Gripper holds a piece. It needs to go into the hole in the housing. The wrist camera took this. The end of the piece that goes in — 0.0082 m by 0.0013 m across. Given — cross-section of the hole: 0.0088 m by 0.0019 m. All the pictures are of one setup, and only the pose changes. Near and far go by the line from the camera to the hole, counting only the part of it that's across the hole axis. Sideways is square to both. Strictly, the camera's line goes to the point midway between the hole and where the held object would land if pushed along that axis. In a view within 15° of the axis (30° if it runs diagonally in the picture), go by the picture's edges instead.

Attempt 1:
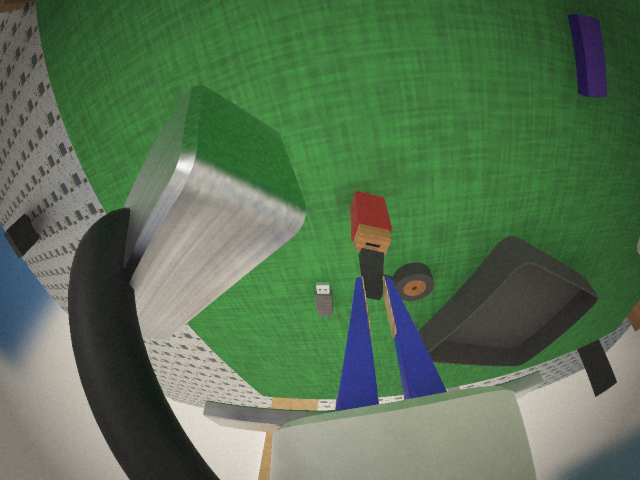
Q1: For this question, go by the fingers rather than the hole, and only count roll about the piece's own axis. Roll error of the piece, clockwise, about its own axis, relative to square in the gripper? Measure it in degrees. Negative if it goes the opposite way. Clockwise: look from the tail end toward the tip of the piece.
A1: 11
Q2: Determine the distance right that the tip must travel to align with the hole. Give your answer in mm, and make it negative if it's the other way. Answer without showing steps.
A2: 1.4
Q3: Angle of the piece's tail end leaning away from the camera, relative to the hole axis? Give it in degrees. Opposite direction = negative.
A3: 1
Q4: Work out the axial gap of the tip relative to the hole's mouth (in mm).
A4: 3.0 mm

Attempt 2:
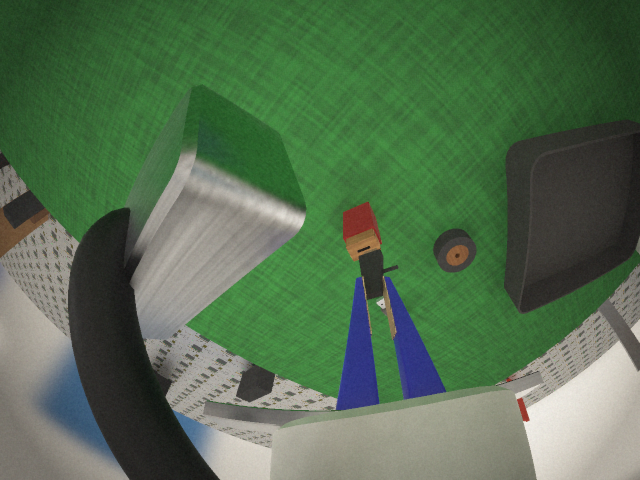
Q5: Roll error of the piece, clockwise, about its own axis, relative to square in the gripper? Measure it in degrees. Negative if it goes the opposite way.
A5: -27
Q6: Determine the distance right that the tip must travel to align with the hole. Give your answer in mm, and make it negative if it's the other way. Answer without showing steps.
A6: -3.9
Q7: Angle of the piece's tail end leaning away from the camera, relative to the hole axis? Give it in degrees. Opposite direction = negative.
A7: 3
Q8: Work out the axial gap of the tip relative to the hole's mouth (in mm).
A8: 11.7 mm

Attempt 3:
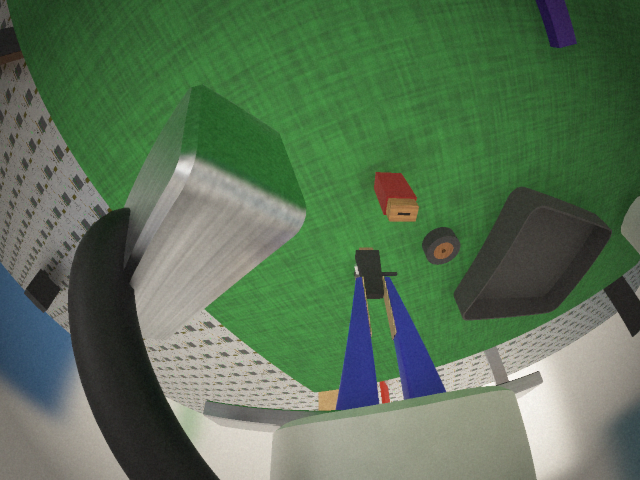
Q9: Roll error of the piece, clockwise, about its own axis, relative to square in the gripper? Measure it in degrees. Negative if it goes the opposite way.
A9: 0
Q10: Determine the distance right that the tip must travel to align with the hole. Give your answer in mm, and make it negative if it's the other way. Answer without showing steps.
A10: 29.3
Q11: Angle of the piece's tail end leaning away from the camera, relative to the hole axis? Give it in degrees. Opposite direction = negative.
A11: 0
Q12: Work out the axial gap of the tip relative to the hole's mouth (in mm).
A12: 27.9 mm

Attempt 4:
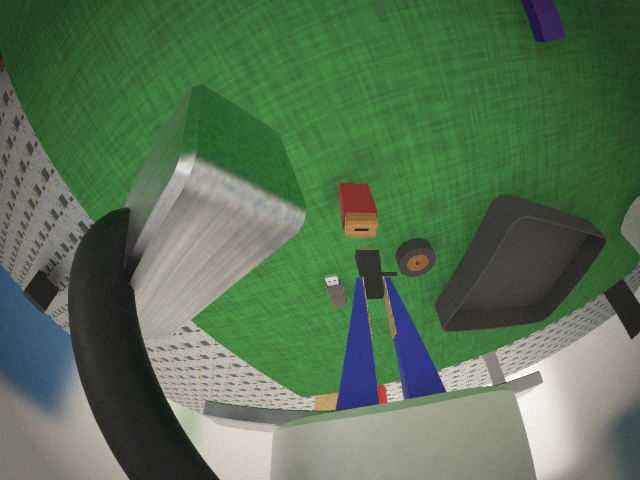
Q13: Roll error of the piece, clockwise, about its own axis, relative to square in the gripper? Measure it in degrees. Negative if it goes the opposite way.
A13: 0
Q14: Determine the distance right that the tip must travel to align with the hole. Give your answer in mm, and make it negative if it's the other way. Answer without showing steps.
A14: 0.0
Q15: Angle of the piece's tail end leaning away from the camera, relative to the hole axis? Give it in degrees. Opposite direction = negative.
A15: 0
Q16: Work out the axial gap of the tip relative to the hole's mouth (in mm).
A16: 17.7 mm

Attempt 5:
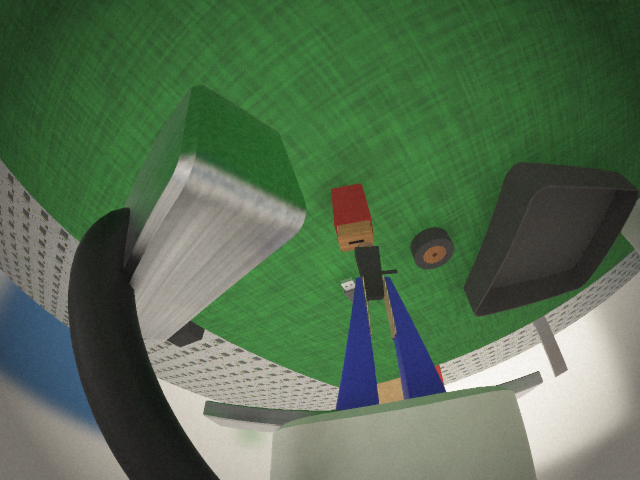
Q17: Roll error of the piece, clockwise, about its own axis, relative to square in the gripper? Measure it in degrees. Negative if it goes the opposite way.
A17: -2
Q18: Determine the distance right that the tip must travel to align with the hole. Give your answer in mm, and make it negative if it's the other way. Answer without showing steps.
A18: -4.6
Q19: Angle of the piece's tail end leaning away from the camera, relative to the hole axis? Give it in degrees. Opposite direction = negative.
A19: 6
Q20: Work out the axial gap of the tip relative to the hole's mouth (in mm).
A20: 2.0 mm

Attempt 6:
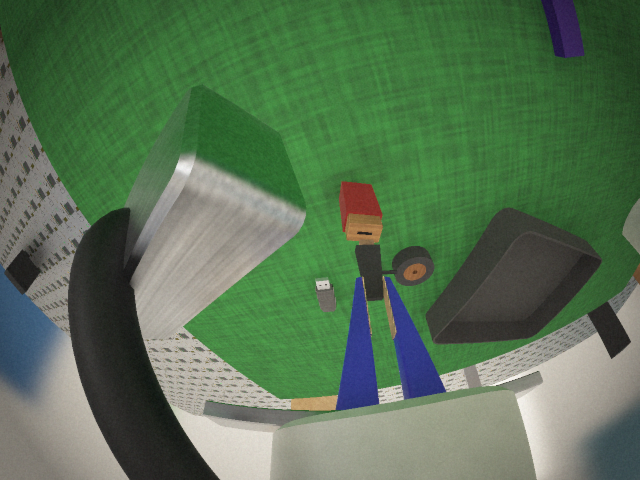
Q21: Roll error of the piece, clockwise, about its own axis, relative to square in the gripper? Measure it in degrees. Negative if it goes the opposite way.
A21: 0
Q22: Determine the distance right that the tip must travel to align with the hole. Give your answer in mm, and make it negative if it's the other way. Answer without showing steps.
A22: 0.1
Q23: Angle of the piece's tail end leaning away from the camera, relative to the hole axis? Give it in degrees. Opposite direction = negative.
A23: 15
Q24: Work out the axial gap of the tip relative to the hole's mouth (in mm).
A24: 6.2 mm

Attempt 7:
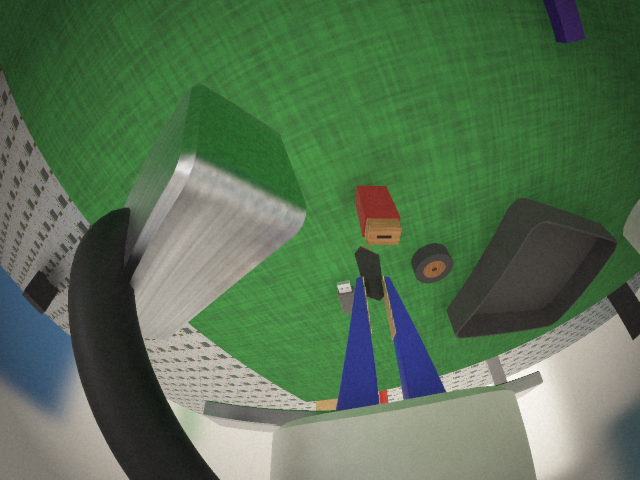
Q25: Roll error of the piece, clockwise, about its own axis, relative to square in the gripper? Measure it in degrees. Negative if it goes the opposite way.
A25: 29
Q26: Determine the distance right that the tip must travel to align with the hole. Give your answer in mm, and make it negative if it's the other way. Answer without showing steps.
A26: 12.1
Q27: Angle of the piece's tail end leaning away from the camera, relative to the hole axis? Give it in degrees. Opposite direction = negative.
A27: 0
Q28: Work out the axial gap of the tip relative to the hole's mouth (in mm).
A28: 3.9 mm

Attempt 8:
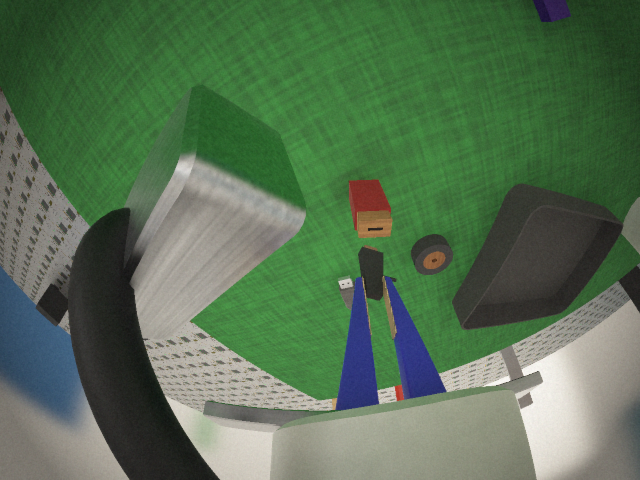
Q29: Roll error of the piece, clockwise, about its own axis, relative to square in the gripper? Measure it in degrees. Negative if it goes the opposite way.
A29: 16
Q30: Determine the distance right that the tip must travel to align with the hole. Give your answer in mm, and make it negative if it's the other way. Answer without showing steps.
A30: 5.4
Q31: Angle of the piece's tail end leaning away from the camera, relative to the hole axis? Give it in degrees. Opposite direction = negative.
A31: 0
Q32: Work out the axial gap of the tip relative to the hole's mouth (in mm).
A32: 8.2 mm
